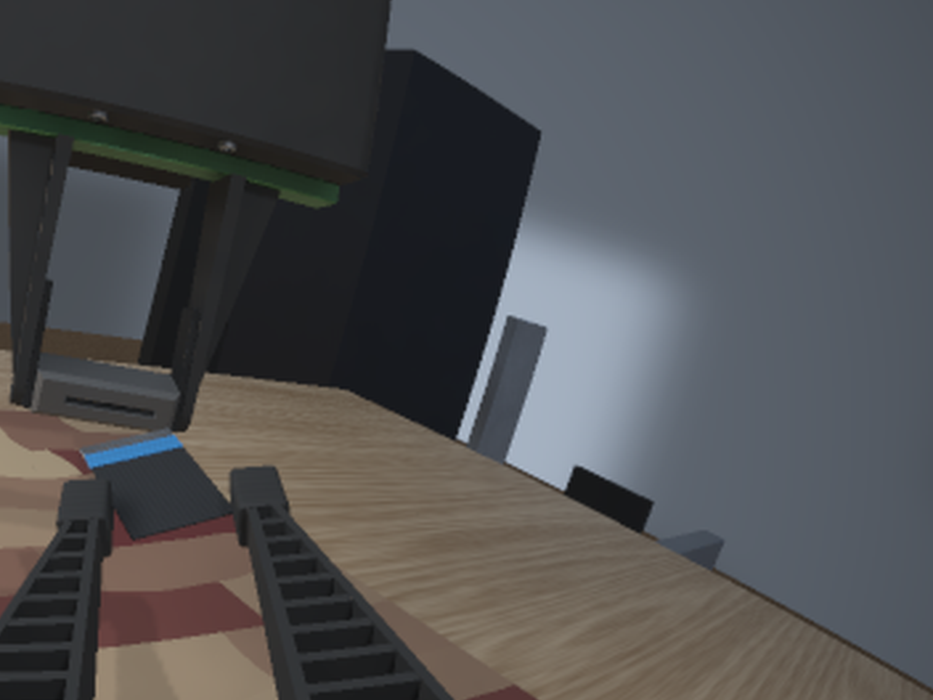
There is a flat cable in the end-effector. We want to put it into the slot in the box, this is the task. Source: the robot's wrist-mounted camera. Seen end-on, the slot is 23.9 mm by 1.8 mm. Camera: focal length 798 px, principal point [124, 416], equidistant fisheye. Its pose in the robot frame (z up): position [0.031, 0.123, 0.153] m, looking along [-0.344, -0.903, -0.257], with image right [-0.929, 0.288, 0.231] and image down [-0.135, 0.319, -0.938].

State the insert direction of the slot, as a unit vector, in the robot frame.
[-0.14, -0.98, 0.12]

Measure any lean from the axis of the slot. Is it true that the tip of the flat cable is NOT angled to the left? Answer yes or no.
no

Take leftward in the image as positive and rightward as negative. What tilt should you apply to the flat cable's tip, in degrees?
-10°

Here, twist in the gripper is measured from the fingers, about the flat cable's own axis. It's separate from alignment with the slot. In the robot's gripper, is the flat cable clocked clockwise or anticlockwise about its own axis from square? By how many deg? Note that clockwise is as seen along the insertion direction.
clockwise, 1 degree

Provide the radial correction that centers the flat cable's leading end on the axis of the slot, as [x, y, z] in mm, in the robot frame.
[2.2, -0.1, 1.5]

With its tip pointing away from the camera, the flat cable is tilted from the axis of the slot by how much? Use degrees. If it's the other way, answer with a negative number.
-4

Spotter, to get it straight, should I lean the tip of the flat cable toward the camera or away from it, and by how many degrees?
Away from the camera, 4°

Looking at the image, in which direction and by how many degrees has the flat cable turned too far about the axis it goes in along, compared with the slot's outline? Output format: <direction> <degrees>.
counterclockwise 18

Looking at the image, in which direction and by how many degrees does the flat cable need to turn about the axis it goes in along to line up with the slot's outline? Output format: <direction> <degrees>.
clockwise 18

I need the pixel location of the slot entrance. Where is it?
[110, 407]

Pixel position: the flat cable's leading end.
[124, 439]

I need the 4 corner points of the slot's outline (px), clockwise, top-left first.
[66, 397], [155, 411], [153, 418], [65, 403]

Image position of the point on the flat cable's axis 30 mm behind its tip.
[168, 501]

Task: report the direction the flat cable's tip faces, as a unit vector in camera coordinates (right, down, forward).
[-0.31, -0.42, 0.86]

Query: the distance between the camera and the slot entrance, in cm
20.8 cm

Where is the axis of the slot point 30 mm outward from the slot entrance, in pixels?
[125, 459]

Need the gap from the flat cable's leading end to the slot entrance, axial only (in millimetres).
15 mm

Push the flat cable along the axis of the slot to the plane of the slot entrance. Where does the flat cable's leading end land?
[117, 414]
